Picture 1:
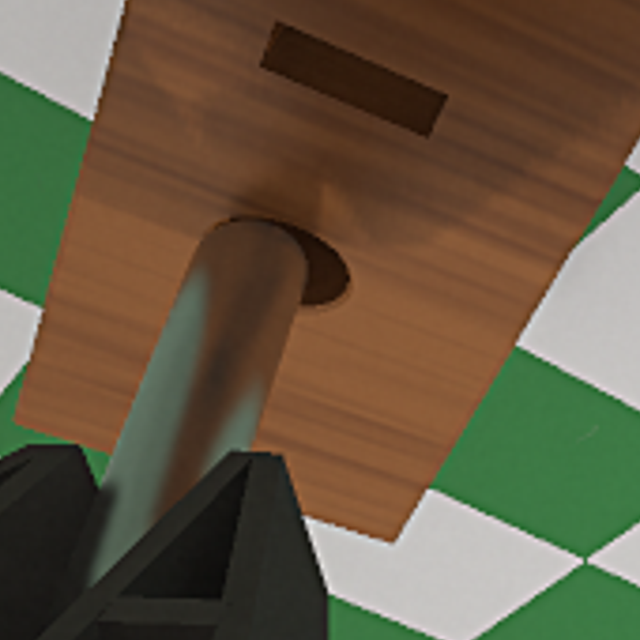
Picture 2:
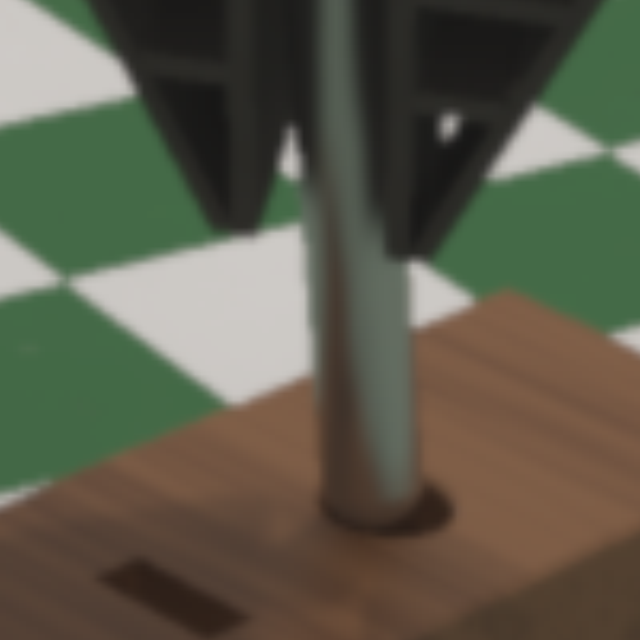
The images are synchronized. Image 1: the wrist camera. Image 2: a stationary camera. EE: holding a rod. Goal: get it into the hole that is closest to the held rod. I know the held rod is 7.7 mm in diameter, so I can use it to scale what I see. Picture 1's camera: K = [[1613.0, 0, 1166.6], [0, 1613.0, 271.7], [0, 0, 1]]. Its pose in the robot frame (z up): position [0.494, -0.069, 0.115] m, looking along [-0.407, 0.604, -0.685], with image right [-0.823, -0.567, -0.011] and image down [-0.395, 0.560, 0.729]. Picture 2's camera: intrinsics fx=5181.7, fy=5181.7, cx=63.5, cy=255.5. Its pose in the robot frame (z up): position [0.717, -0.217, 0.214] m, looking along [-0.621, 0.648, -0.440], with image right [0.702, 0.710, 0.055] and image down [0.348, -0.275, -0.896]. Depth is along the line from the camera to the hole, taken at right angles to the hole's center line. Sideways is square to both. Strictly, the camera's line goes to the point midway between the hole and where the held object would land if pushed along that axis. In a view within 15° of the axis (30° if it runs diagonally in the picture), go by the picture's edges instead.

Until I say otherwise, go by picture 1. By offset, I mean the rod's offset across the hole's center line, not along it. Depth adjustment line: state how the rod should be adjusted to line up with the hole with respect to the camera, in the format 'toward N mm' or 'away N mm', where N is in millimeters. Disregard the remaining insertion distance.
away 3 mm
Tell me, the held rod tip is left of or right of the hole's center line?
Left
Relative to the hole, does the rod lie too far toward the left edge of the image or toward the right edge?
It lies too far toward the left edge.
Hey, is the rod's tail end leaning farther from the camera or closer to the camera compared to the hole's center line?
Closer
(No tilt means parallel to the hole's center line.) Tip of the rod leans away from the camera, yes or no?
Yes
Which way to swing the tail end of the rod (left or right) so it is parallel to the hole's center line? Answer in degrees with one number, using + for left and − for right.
+6
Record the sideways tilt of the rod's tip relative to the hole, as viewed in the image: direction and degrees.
Left, 6°
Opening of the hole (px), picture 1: [277, 266]
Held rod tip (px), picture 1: [262, 236]
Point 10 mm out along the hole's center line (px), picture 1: [224, 365]
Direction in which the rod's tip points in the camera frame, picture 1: [-0.13, -0.72, 0.69]
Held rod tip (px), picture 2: [374, 520]
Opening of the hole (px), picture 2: [386, 501]
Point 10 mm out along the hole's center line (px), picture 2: [397, 382]
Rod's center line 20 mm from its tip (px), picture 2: [358, 276]
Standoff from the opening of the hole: 0 mm
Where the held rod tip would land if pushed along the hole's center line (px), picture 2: [374, 523]
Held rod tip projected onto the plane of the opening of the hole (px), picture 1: [263, 233]
